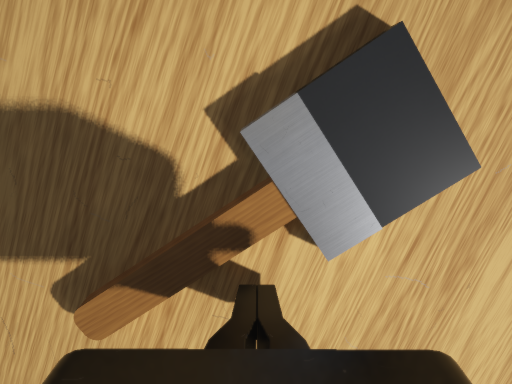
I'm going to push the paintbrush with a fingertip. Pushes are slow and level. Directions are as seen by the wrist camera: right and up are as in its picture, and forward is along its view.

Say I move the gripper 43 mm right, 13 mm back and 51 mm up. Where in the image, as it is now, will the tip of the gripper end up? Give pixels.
(359, 185)

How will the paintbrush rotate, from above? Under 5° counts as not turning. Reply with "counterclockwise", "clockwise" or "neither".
counterclockwise

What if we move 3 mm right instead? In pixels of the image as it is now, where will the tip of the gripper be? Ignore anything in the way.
(263, 299)
